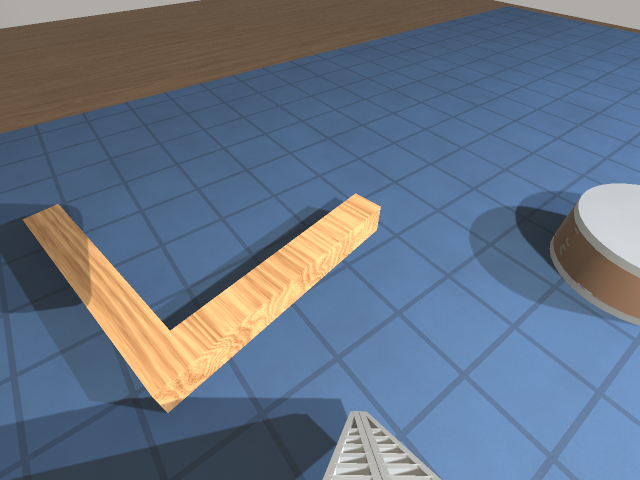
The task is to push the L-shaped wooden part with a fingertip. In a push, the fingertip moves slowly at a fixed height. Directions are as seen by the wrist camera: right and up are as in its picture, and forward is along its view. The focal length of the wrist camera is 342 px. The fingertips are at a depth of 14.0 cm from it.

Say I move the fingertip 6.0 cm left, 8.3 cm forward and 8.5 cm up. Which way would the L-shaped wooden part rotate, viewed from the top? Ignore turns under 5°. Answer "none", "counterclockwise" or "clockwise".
counterclockwise

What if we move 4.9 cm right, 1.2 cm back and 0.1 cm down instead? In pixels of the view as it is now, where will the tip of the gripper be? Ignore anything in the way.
[491, 447]
